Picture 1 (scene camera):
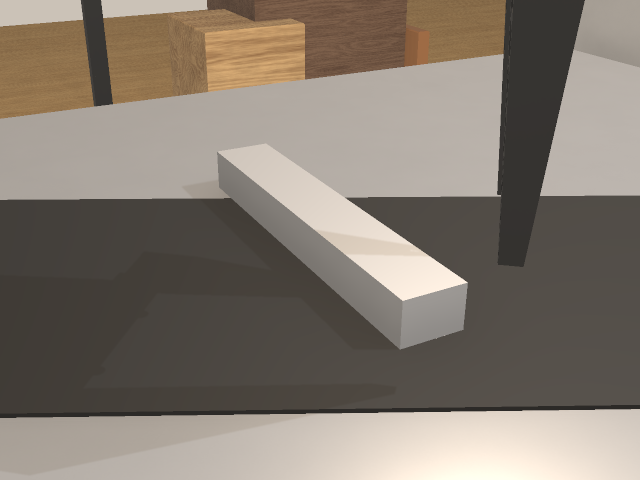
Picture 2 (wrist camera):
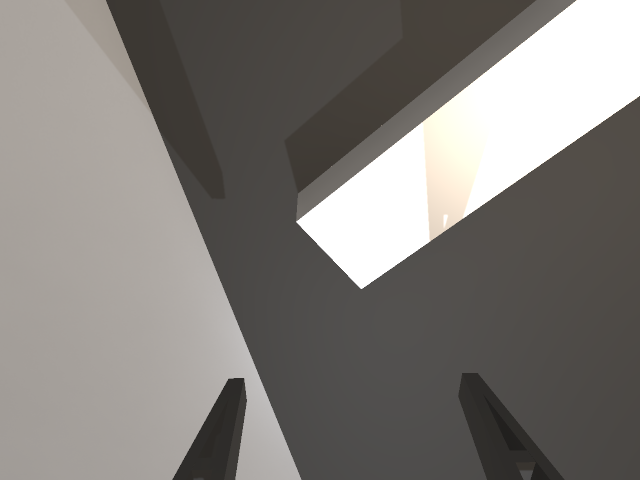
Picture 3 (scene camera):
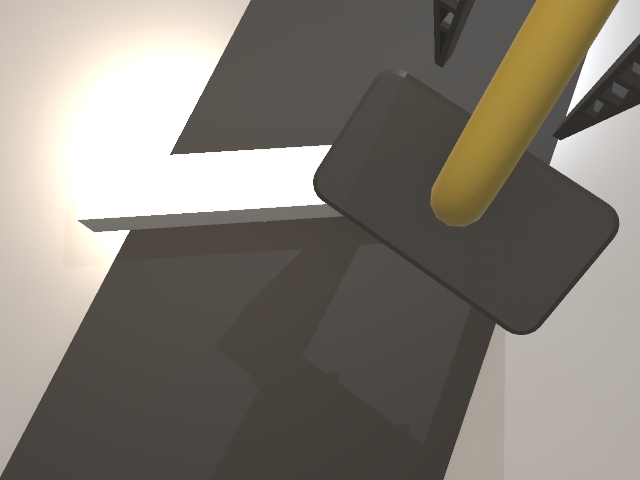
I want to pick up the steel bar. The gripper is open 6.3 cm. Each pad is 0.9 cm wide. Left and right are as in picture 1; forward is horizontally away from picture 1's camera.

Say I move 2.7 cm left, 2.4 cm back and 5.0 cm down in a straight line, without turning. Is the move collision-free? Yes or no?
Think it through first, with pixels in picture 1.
Path of the gripper's tip: (509, 225) to (441, 362)
Height above the table: 5.4 cm to 0.5 cm
After 4.2 cm, a finger hits the steel bar at (454, 274).
Answer: No
